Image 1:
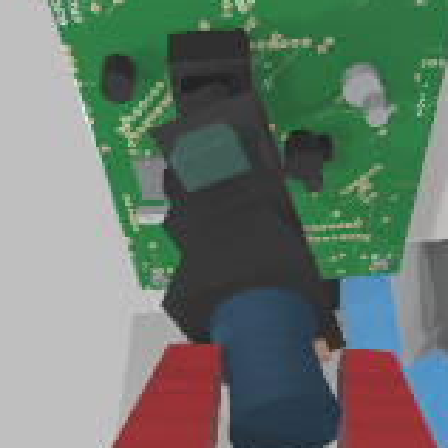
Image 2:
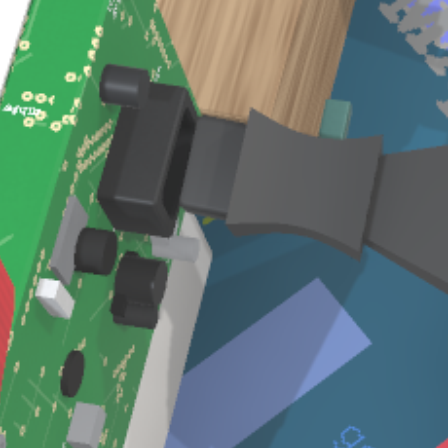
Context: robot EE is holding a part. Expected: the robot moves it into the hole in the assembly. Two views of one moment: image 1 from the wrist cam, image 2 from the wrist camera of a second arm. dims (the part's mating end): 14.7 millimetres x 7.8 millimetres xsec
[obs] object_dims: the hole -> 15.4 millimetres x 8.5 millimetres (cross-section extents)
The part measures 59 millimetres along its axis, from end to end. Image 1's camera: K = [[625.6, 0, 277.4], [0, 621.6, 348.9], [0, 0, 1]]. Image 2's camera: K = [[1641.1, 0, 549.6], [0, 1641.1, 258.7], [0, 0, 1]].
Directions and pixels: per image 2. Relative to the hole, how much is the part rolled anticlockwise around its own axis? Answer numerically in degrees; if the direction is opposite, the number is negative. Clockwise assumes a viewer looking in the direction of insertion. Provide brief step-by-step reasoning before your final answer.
Across its tip, its midline runs from [181, 207] to [201, 119]
Matched to the hole, that would run from [180, 204] to [201, 122]
So it's rolled about 15° anticlockwise
Final answer: 15
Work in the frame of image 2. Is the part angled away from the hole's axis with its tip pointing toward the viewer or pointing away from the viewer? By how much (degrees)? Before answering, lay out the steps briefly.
Tip at [191, 163]
30 mm back along its center line: [383, 202]
If it were straight, that would be at [383, 193]
The difference has a component of 3.5 px away from the viewer
At about 0.94 px/mm, that's 3.5 / 0.94 = 3.7 mm
Its rear end leans asin(3.7 / 30) = 7° that way, so its tip points toward the viewer
Final answer: toward, 7°
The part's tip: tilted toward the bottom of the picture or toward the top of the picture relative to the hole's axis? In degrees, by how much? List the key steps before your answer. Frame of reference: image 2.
Tip at [191, 163]
30 mm back along its center line: [383, 202]
If it were straight, that would be at [383, 193]
The difference has a component of 9.7 px toward the bottom of the picture
At about 6.49 px/mm, that's 9.7 / 6.49 = 1.5 mm
Its rear end leans asin(1.5 / 30) = 3° that way, so its tip points toward the top of the picture
Final answer: up, 3°
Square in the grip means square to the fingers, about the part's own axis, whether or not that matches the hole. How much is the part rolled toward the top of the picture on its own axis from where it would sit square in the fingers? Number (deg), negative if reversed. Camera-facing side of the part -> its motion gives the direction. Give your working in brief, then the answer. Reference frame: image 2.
Across its tip, its midline runs from [181, 207] to [201, 119]
Square in the fingers, that would run from [180, 203] to [202, 123]
So it's rolled about 17° toward the bottom of the picture
Final answer: -17
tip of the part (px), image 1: [214, 122]
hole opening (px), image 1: [214, 117]
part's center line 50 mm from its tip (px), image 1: [273, 371]
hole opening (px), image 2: [179, 163]
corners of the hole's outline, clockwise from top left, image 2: [186, 106], [196, 131], [172, 219], [161, 198]
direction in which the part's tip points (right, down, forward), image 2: [-0.98, -0.20, -0.09]
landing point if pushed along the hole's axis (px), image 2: [180, 161]
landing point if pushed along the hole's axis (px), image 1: [214, 116]
